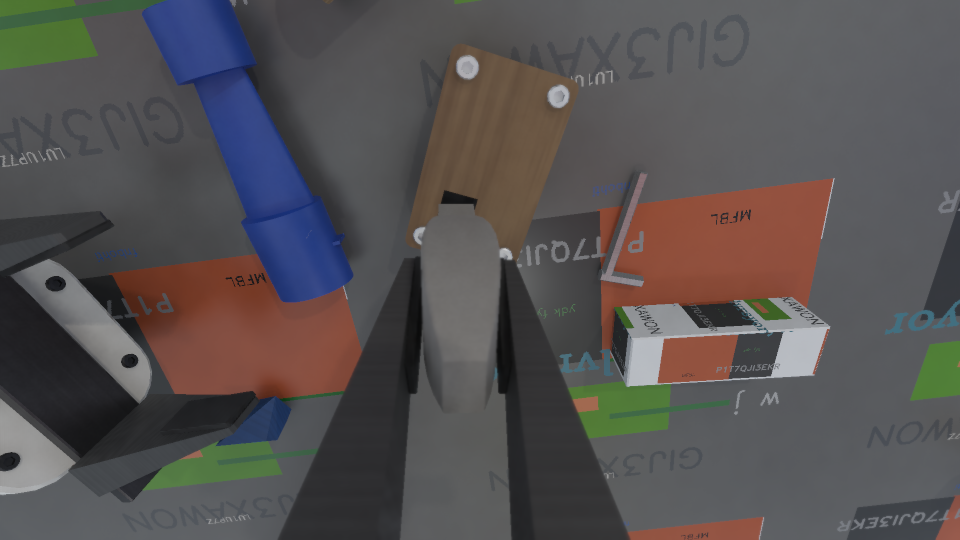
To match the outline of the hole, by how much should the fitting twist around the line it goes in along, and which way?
Clockwise, 15°.

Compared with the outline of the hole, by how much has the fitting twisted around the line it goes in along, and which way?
Anticlockwise, 15°.

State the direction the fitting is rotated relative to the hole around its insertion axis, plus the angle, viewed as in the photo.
counterclockwise, 15°

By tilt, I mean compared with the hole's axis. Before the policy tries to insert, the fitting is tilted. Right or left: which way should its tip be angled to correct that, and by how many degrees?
Right, 2 degrees

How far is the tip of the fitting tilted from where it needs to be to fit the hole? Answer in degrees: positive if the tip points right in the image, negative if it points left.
-2°
